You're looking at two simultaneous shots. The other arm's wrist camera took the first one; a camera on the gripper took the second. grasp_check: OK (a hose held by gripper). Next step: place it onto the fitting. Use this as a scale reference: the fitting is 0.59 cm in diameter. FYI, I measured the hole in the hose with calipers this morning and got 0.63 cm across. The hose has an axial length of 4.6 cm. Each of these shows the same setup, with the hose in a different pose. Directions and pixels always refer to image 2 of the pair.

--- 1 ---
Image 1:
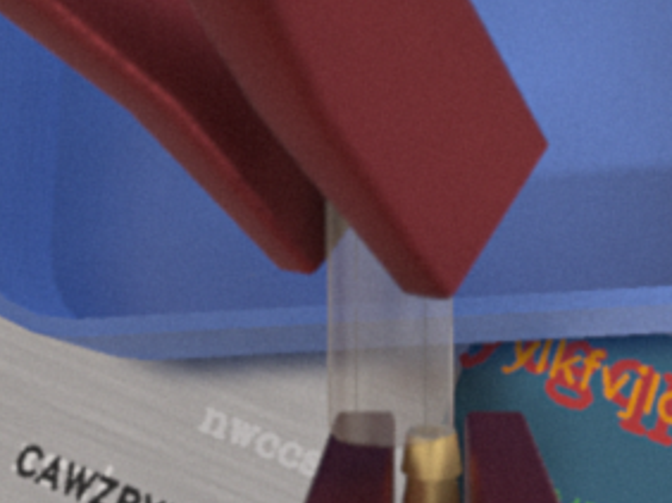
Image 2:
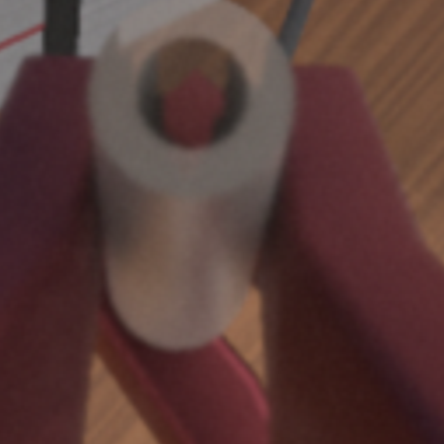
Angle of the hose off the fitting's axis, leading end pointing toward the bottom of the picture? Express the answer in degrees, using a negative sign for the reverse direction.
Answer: 0
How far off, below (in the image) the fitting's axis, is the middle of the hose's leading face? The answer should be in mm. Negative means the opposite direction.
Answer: 6
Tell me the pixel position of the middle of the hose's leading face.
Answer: (179, 272)
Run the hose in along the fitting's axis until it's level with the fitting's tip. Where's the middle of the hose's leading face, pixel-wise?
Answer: (178, 277)

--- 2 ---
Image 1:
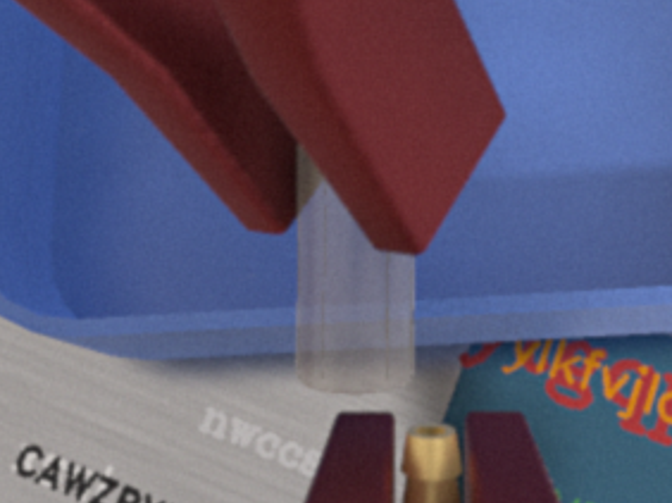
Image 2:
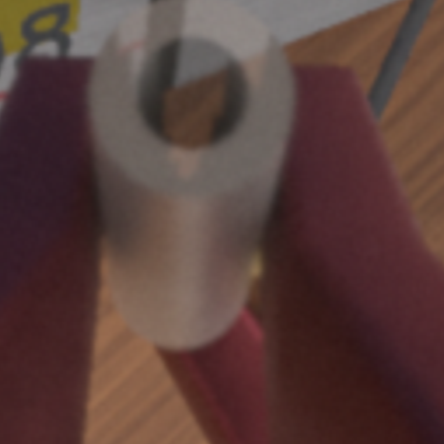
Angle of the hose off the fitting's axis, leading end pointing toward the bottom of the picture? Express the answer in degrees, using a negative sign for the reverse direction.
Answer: 0
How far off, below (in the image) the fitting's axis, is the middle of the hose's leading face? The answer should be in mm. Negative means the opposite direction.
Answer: 3
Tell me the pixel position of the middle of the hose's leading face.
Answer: (179, 272)
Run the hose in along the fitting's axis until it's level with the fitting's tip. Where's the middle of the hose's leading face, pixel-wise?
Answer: (179, 284)

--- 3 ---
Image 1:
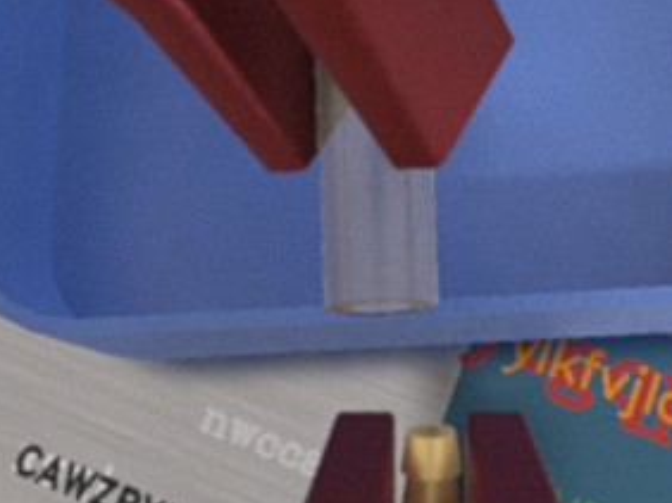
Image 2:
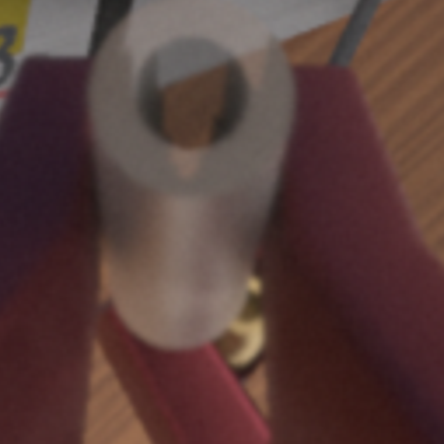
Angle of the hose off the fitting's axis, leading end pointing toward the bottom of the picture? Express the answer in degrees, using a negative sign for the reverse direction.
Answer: 1
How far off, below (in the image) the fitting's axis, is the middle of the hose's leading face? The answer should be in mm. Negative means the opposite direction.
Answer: 0
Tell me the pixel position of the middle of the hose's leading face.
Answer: (179, 272)
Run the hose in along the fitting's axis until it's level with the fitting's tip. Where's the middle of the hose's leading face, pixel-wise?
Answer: (169, 298)

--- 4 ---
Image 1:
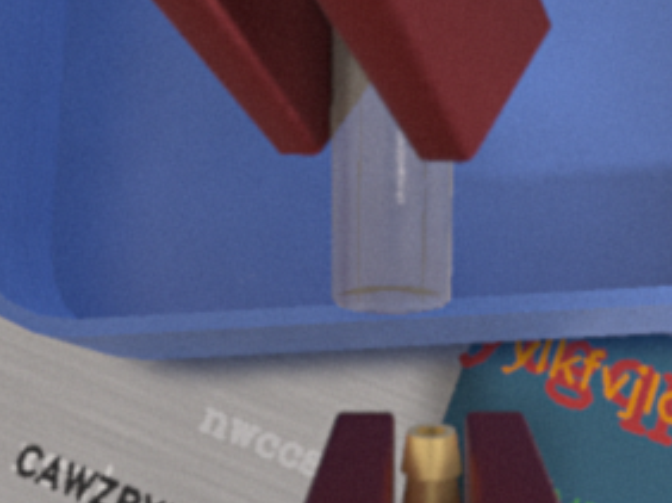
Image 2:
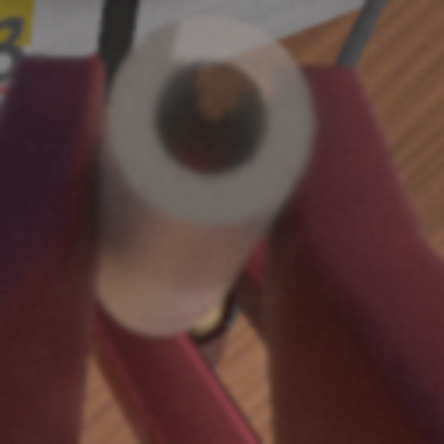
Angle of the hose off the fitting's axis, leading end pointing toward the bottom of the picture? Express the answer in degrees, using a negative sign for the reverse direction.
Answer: -3
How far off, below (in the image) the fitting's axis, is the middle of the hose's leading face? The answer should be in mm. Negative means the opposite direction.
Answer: 2
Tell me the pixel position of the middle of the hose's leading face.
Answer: (161, 259)
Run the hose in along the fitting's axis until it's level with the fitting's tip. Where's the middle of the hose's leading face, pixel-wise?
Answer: (160, 291)

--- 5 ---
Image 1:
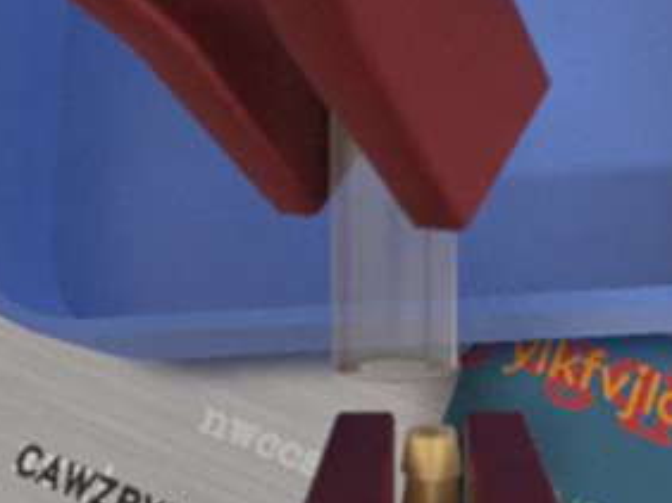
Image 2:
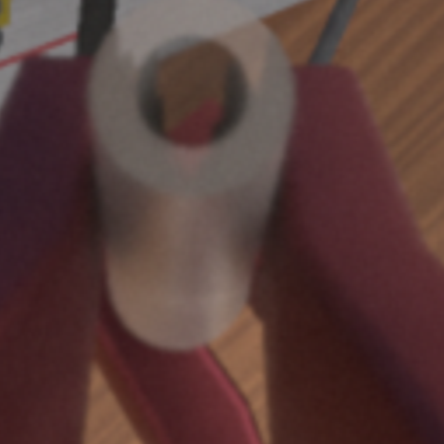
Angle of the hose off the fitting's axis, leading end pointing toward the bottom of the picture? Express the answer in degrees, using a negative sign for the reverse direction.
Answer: 0
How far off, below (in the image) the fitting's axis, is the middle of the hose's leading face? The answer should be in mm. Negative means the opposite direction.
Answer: 5
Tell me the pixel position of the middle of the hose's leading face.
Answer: (179, 273)
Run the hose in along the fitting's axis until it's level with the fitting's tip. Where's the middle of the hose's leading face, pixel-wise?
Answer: (177, 291)

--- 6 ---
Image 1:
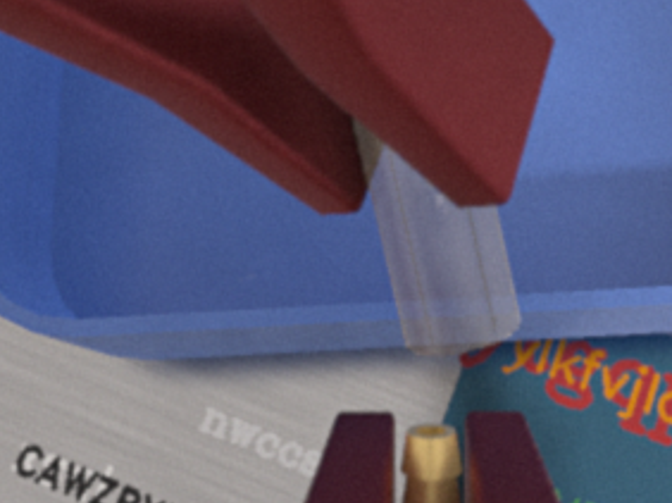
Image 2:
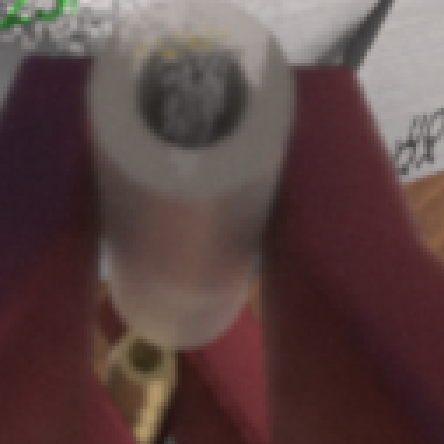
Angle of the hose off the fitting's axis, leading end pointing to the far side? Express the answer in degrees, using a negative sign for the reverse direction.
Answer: 14
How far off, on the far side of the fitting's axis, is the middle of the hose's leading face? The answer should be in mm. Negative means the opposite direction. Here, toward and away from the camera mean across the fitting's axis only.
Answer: 3
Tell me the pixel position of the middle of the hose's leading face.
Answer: (179, 272)
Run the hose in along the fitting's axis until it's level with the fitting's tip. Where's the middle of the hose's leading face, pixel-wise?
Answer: (165, 318)
